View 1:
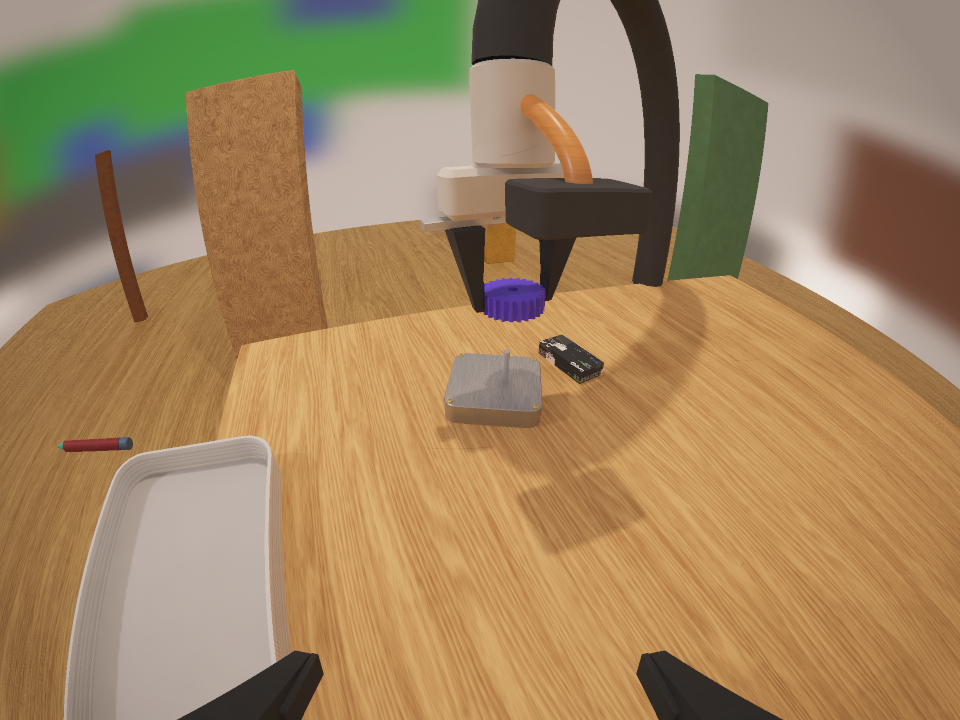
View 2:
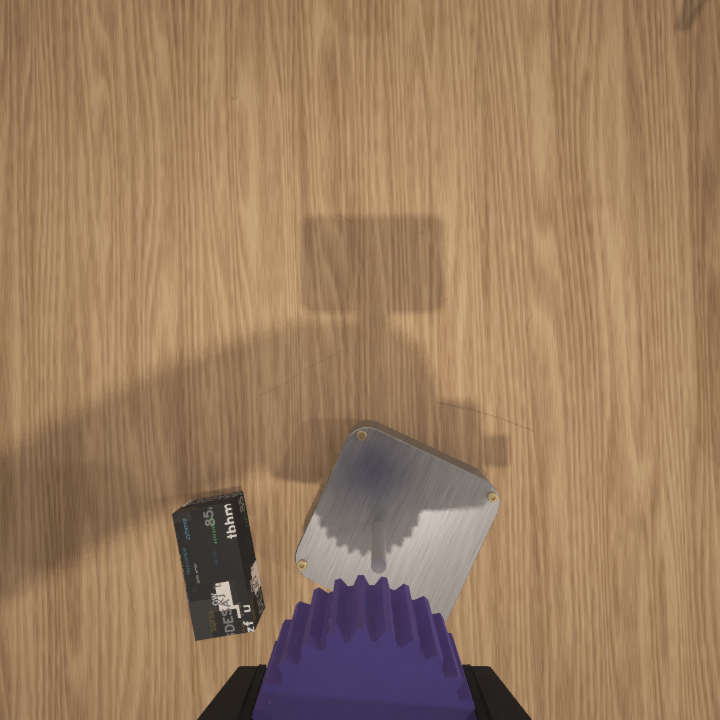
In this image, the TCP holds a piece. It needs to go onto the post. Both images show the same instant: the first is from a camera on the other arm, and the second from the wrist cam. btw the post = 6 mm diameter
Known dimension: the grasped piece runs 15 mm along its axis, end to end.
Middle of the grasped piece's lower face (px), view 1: (512, 308)
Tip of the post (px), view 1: (506, 351)
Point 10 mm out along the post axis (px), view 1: (507, 340)
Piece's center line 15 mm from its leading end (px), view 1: (512, 289)
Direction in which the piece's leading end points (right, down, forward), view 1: [0.03, 0.84, 0.54]
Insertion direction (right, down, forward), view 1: [-0.02, 0.84, 0.54]
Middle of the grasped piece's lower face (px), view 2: (364, 668)
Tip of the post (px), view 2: (378, 565)
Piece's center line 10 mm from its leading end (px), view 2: (364, 714)
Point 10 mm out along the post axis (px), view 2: (378, 585)
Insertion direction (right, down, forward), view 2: [0.04, 0.01, 1.00]
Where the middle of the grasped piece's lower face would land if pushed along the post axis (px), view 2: (368, 569)
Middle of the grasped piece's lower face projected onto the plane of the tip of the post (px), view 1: (510, 349)
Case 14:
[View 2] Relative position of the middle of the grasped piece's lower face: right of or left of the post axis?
Left
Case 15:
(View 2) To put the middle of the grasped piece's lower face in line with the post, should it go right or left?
Right
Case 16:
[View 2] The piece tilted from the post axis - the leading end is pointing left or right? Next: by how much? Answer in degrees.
Left, 2°
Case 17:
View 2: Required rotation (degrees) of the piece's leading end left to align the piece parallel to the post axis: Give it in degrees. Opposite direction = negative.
-2
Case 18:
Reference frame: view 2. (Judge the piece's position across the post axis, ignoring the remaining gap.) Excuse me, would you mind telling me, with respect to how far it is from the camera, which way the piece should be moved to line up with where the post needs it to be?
Nearer the camera
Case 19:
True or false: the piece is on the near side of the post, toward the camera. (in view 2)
False
